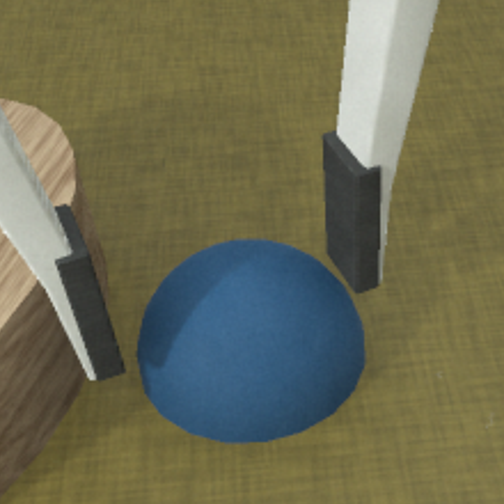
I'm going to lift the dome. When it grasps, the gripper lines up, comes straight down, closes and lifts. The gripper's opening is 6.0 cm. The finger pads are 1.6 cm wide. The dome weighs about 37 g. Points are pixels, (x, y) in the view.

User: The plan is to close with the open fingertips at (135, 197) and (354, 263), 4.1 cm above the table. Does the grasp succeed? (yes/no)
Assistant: no
